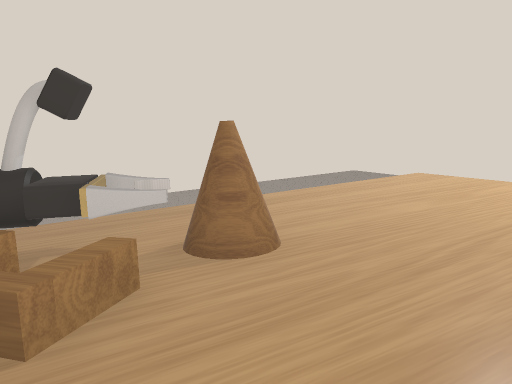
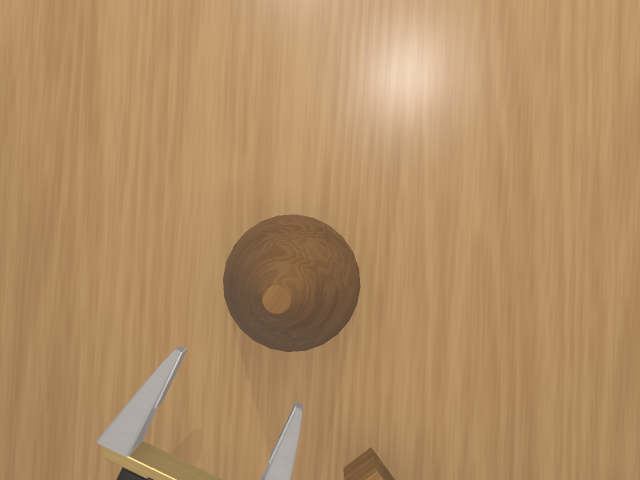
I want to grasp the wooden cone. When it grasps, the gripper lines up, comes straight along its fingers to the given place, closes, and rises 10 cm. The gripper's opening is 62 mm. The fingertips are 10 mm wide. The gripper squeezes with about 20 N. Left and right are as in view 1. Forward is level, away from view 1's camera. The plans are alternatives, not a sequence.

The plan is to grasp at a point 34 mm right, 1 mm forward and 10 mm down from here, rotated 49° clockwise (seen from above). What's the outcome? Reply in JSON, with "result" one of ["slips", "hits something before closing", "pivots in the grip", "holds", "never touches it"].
{"result": "hits something before closing"}

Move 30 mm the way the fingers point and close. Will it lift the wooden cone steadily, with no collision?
No
